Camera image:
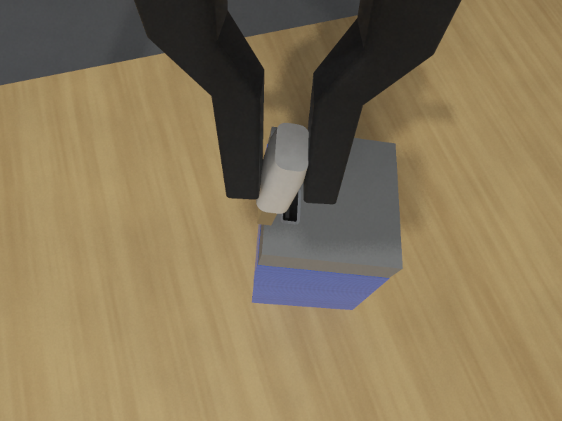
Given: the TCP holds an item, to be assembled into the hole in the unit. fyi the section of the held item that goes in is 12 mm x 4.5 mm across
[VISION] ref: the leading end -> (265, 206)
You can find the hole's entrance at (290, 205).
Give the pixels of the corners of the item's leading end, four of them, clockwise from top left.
(259, 188), (273, 190), (271, 226), (256, 224)
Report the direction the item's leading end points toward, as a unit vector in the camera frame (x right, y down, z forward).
[-0.21, 0.40, 0.89]
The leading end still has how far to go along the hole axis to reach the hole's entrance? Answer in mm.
23.6 mm
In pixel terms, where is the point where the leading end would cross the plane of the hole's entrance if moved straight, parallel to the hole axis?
(257, 233)
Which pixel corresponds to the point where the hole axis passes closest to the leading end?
(303, 175)
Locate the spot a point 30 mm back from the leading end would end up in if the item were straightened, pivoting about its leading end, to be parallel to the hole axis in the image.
(280, 157)
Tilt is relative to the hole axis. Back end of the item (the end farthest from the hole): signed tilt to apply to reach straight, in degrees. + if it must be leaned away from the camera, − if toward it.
-2°
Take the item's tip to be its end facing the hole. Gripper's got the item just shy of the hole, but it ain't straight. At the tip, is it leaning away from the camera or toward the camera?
Toward
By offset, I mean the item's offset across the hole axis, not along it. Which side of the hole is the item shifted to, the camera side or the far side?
The camera side, 15.0 mm.
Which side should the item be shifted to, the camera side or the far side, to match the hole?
The far side, 15.0 mm.
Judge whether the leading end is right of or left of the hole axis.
left
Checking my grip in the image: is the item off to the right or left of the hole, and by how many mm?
Left, 7.6 mm
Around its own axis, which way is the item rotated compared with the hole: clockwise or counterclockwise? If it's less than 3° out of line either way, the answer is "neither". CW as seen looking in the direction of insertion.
neither
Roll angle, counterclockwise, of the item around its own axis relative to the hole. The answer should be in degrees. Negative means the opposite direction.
0
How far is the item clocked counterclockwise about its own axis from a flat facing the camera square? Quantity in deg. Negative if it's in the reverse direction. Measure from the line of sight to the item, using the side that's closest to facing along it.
18
